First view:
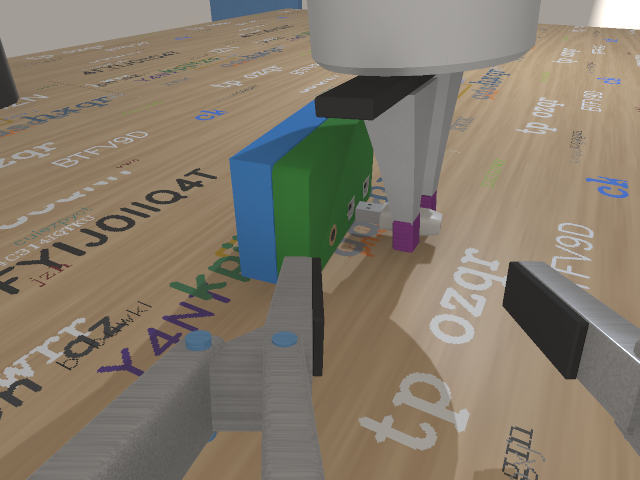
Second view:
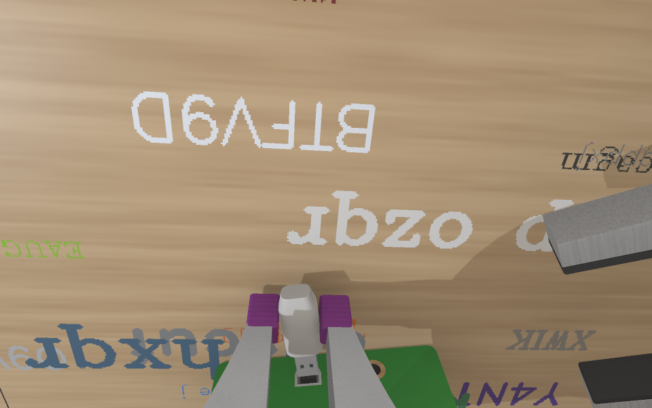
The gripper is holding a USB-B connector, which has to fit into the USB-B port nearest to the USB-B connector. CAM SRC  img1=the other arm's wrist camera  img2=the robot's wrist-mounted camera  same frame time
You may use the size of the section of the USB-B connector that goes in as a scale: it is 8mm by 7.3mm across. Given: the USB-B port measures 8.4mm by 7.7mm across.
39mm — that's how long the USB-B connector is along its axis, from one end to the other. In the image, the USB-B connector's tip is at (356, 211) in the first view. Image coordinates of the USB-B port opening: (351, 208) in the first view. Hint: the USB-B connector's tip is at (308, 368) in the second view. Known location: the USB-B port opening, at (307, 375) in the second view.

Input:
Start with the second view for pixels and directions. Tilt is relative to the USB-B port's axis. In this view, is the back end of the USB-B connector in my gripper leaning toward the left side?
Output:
Yes
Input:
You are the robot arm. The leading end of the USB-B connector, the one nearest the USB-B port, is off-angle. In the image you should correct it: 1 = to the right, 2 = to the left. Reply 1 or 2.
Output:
2
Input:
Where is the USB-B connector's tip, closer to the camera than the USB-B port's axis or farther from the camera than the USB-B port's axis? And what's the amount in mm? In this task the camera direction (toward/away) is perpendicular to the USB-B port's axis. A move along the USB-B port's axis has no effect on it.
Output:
Farther, 0.6 mm
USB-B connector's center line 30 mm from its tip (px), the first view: (420, 221)
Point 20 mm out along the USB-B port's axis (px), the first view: (392, 216)
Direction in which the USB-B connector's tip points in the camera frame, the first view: [-0.95, -0.17, 0.27]
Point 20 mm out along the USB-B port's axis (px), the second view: (304, 338)
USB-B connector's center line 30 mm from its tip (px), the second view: (298, 311)
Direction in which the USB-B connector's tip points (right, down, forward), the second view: [0.09, 0.87, 0.48]
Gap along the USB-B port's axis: 3.1 mm
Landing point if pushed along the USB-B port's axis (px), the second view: (308, 373)
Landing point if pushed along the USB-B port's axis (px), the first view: (350, 210)
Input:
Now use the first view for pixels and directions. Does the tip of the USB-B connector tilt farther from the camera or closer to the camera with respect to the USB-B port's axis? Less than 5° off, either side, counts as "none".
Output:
none
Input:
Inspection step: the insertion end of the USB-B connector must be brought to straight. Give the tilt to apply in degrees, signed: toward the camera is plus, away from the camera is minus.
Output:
-2°
